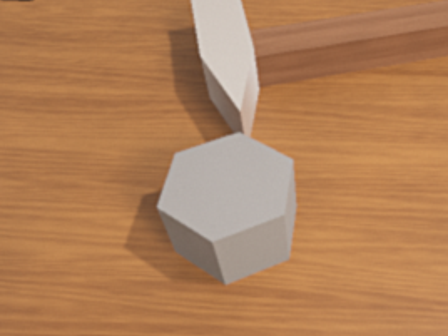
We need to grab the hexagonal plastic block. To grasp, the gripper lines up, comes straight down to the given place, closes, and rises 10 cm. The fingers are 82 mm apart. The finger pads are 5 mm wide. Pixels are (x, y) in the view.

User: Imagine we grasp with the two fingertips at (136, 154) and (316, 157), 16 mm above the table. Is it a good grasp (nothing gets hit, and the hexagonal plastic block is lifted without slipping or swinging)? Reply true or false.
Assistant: false
